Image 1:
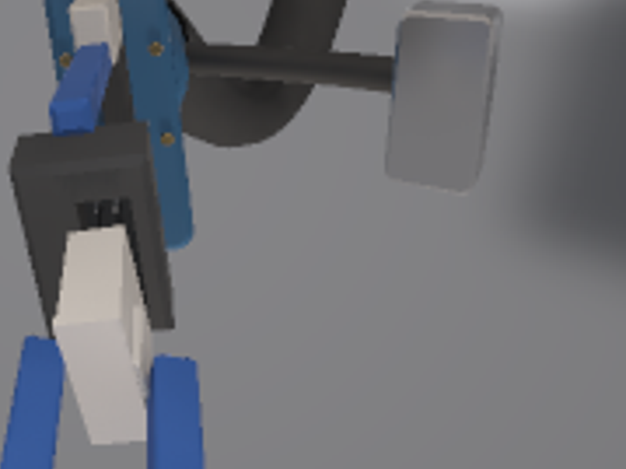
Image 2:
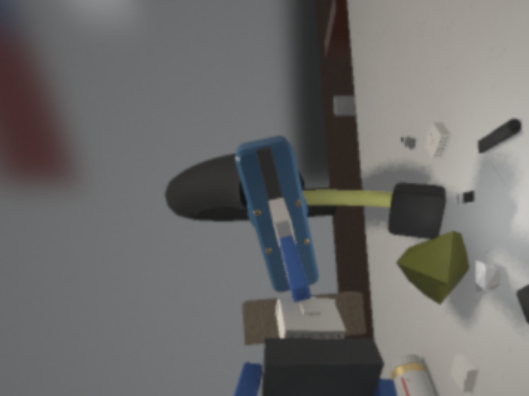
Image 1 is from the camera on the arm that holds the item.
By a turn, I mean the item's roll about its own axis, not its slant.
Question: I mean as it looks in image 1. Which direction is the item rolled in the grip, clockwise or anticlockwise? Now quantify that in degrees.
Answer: Anticlockwise, 20°

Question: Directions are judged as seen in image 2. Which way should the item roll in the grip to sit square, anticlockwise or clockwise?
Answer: Anticlockwise

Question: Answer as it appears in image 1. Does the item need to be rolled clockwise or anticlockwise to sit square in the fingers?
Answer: Clockwise

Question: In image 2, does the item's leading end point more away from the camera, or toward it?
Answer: Toward

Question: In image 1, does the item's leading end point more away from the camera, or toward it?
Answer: Away
